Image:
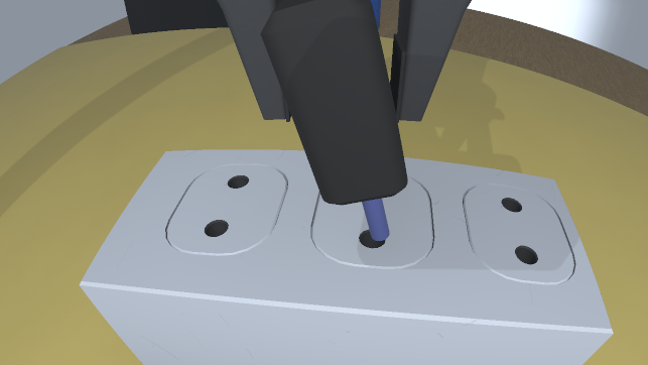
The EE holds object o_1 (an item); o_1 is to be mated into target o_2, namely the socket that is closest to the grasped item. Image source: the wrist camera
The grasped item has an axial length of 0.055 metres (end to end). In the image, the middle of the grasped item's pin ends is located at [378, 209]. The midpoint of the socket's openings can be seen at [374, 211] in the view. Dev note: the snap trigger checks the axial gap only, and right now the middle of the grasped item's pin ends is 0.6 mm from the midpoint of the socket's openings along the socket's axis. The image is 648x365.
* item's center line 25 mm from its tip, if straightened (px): [386, 120]
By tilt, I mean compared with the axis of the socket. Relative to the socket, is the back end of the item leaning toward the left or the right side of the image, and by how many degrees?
Toward the left side, 14 degrees
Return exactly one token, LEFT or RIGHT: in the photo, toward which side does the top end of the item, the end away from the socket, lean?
LEFT
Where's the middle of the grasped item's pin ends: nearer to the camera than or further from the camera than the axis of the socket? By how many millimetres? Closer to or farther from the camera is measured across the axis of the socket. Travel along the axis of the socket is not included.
0.5 mm further
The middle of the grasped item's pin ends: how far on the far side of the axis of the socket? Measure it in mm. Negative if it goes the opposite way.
+0.5
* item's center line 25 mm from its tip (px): [356, 122]
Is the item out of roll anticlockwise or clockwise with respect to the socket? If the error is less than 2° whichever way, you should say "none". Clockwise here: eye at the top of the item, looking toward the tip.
anticlockwise
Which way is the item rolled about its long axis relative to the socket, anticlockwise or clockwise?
anticlockwise
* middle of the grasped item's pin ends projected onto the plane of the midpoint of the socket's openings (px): [378, 211]
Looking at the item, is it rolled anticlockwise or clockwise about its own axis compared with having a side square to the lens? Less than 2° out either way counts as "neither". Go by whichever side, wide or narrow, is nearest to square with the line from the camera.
clockwise
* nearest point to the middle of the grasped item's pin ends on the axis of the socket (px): [374, 210]
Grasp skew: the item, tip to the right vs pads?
yes
